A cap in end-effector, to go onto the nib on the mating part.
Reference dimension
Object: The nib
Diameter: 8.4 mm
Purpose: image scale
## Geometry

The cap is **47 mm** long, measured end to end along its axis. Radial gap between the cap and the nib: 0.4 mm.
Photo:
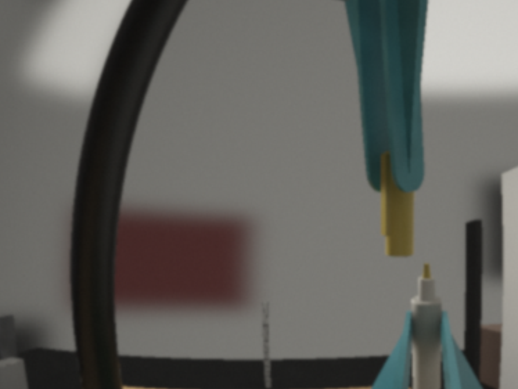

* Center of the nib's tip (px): (426, 263)
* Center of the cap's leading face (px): (399, 253)
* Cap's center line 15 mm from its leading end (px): (399, 221)
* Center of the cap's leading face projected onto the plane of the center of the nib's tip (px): (399, 261)
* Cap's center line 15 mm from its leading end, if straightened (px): (399, 221)
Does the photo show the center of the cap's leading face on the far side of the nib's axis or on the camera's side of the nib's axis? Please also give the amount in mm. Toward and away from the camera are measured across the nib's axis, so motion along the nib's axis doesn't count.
Can't tell exactly from this view: somewhere between 1 mm to the camera's side and 11 mm to the far side. I'd look again from closer, or from another side.
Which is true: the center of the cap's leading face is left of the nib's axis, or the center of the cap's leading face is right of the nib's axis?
Left
